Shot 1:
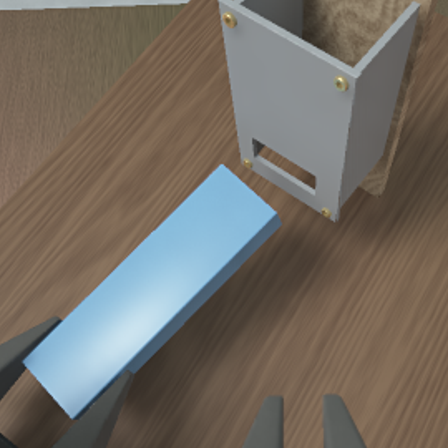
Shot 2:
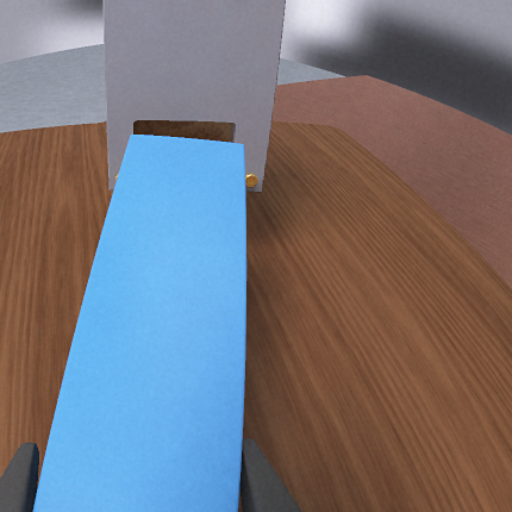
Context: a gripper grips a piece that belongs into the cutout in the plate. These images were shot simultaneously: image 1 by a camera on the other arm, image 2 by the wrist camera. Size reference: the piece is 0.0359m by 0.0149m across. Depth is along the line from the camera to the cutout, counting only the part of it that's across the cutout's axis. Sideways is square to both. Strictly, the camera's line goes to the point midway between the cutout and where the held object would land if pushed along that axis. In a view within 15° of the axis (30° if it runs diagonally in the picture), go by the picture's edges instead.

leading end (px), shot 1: (252, 194)
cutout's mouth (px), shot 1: (283, 166)
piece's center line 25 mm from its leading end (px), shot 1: (213, 232)
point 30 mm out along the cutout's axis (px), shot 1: (245, 211)
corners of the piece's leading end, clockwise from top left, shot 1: (221, 163), (277, 213), (282, 224), (229, 177)
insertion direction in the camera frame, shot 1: [0.57, -0.75, 0.32]
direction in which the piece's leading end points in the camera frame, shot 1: [0.69, -0.72, 0.09]
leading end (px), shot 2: (186, 157)
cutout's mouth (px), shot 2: (184, 141)
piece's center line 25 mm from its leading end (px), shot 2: (179, 205)
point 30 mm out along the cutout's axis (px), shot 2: (193, 174)
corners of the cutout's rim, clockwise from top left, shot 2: (133, 120), (236, 122), (232, 162), (133, 160)
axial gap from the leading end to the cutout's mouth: 22.1 mm
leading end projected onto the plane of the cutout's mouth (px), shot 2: (180, 134)
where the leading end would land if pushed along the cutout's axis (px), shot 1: (280, 162)
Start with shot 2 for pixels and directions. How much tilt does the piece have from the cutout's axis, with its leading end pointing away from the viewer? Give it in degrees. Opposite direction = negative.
-9
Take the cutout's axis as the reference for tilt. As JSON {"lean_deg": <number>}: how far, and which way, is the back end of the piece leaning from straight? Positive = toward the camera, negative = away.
{"lean_deg": -9}
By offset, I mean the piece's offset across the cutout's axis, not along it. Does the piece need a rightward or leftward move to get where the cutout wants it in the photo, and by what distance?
Rightward, 0.9 mm
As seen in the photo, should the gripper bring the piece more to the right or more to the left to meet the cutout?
It should bring it more to the right.
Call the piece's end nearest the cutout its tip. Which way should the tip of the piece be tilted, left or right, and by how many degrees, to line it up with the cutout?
Left, 12 degrees
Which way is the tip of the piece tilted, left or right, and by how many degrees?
Right, 12 degrees
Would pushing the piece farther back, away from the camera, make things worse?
No
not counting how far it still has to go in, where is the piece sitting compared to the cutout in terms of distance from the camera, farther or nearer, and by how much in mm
nearer, 2.9 mm
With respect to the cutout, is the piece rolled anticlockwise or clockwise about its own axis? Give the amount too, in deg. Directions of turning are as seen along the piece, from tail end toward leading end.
0°
